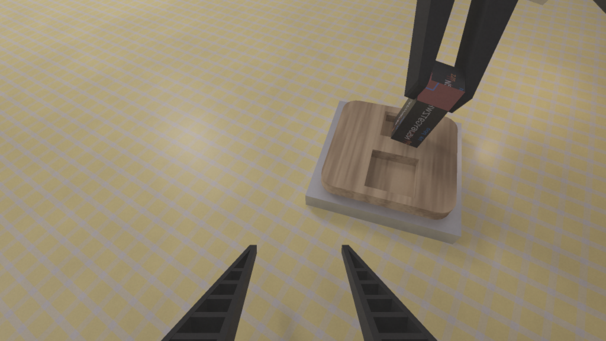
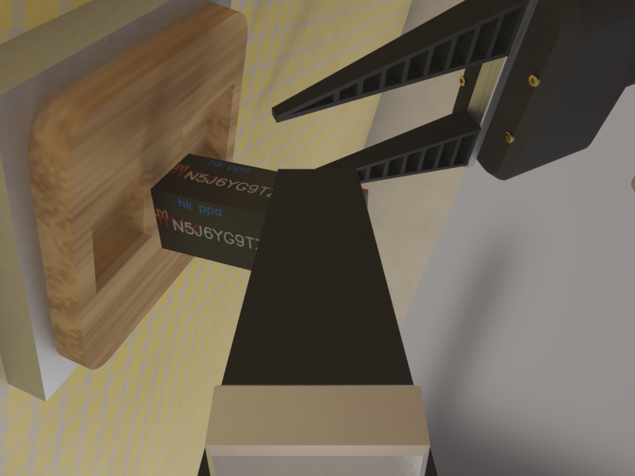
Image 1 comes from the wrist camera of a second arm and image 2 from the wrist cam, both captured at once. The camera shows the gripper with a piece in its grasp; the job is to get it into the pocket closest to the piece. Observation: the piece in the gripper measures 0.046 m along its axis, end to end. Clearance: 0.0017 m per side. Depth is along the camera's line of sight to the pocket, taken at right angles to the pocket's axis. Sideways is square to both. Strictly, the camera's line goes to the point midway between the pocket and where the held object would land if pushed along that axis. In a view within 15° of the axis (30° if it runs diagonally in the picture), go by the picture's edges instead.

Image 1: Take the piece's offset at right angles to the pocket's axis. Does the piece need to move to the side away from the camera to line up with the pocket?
Yes
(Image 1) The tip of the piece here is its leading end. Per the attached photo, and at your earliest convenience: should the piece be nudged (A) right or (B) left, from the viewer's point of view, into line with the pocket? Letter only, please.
B
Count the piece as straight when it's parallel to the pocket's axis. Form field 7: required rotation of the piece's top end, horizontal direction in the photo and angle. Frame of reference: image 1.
Left, 12°
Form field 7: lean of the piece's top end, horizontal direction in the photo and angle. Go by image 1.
Right, 12°
